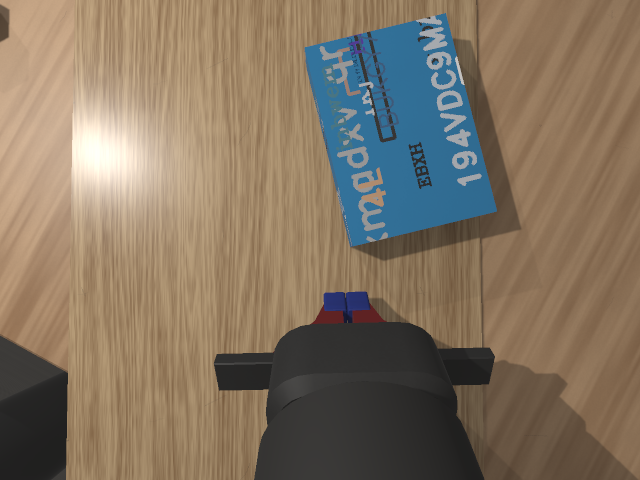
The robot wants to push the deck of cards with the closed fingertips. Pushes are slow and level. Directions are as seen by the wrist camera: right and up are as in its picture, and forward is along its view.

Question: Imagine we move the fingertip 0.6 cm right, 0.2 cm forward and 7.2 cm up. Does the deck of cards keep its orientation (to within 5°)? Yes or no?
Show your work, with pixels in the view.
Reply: The push goes from (345, 299) to (356, 154).
In the view, it goes mostly up.
The center of mass is at (395, 134).
The push's line passes left of the center of mass.
Pushing up, left of the center of mass, turns it clockwise.
Answer: No

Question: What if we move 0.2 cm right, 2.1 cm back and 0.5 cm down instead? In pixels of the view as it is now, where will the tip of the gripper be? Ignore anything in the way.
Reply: (354, 318)

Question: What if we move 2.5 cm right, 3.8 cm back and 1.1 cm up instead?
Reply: (414, 285)
